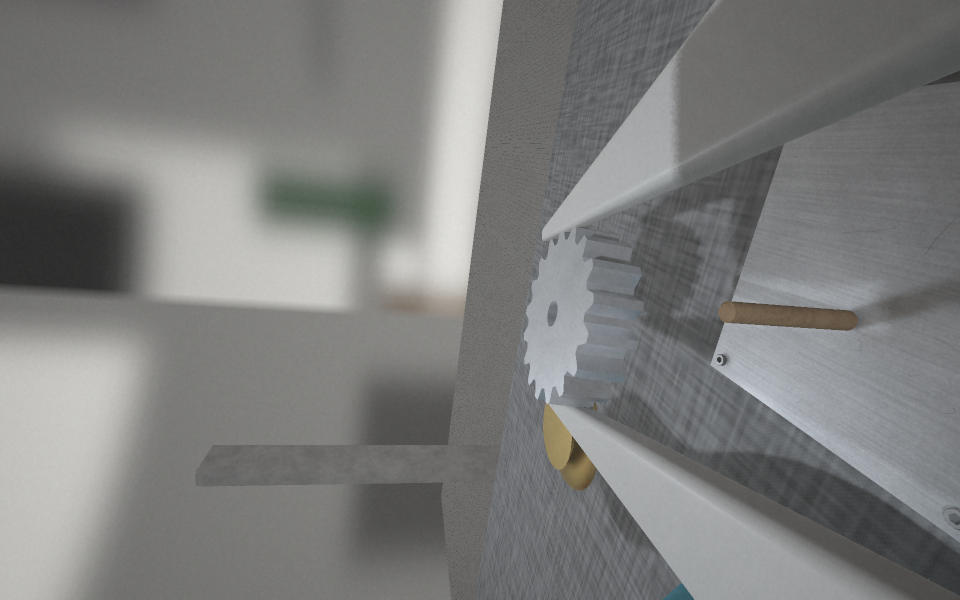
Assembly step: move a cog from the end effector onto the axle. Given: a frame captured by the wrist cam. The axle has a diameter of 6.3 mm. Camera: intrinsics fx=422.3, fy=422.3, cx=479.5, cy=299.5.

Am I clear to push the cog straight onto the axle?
Not yet. Swing the cog's back end 5 deg down in the image, pivoting on its leading end. Move the cog 5 mm up in the image and 3 mm farther from the camera. Then push it straight on.
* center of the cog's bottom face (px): (593, 319)
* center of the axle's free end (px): (724, 311)
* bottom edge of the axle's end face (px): (724, 319)
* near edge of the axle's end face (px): (730, 312)
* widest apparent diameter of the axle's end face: 16 px
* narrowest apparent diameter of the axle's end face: 12 px
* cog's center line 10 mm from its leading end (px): (557, 314)
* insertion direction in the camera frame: [0.98, 0.07, 0.19]
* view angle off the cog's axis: 64 deg
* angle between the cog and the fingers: 90 deg
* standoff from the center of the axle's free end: 42 mm
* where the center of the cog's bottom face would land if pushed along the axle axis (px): (731, 328)
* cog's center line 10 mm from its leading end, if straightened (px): (557, 317)
